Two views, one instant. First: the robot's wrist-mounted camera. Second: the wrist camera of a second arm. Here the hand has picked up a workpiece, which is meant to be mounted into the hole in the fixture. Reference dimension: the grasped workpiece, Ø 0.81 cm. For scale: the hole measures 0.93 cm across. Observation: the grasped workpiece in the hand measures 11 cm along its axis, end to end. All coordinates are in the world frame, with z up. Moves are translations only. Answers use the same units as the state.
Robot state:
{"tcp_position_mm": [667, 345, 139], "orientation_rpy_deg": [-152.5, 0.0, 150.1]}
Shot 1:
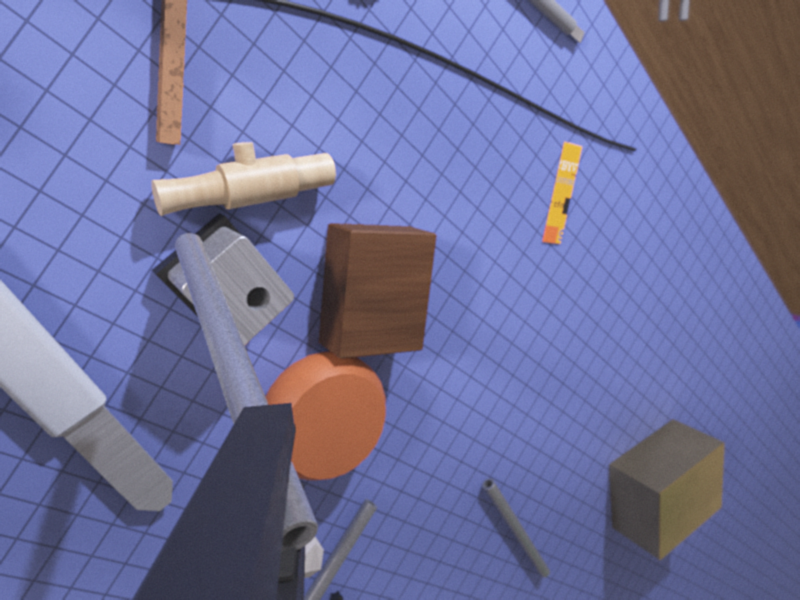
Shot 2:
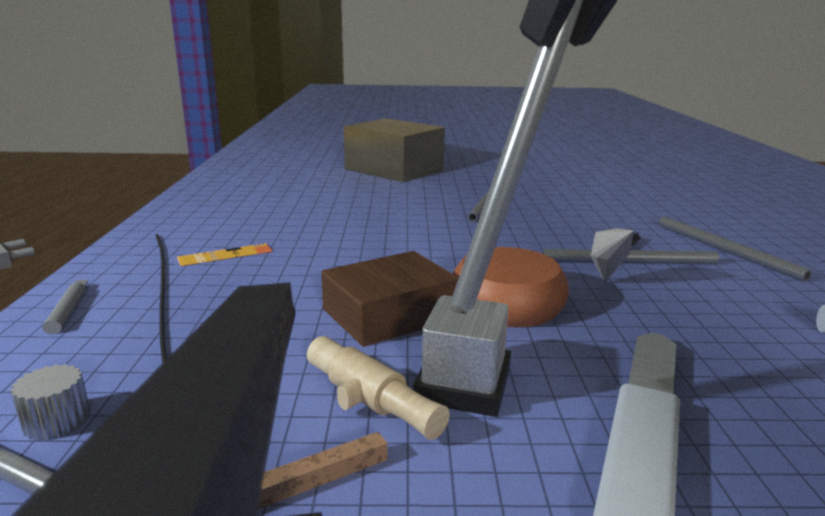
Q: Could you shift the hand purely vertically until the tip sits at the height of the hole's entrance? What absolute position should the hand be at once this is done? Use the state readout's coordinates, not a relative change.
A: [667, 345, 118]
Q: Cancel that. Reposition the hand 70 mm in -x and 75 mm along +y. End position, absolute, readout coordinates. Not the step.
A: [597, 420, 139]
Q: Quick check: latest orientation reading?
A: [-152.5, 0.0, 150.1]
